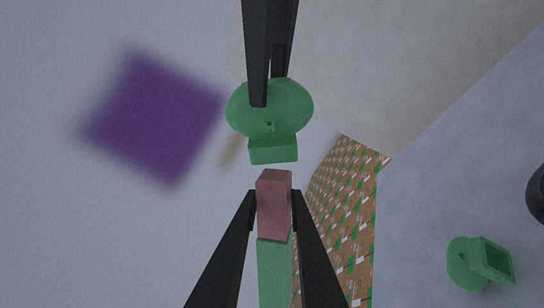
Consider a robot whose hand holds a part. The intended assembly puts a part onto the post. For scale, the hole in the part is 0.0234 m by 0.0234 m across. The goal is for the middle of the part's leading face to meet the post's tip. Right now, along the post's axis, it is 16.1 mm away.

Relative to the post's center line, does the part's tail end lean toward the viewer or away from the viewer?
Toward
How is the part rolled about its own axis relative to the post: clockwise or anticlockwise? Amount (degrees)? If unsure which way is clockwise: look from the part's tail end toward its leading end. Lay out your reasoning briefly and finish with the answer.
Across its leading end, its midline runs from [252, 152] to [296, 148]
Matched to the post, that would run from [253, 149] to [296, 151]
So it's rolled about 13° anticlockwise
Answer: Anticlockwise, 13°
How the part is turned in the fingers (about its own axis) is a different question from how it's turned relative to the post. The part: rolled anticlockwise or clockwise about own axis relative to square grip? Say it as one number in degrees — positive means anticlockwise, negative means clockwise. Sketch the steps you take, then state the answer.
Across its leading end, its midline runs from [252, 152] to [296, 148]
Square in the fingers, that would run from [254, 148] to [295, 152]
So it's rolled about 19° anticlockwise
Answer: 19
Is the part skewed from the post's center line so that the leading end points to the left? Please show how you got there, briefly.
Leading end at [274, 150]
30 mm back along its center line: [269, 112]
If it were straight, that would be at [273, 109]
The difference has a component of 4.1 px to the left
At about 1.49 px/mm, that's 4.1 / 1.49 = 2.8 mm
Its tail end leans asin(2.8 / 30) = 5° that way, so its leading end points to the right
Answer: No
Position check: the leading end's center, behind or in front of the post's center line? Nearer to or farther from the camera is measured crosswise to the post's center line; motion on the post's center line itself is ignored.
Behind
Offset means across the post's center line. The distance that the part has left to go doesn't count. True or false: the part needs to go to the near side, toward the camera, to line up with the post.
True
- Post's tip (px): [274, 174]
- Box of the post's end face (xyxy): [258, 168, 289, 181]
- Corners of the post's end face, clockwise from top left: [265, 168], [289, 170], [284, 181], [258, 178]
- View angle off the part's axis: 56°
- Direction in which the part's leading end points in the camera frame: [0.11, 0.81, 0.57]
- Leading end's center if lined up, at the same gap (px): [274, 153]
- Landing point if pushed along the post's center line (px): [274, 170]
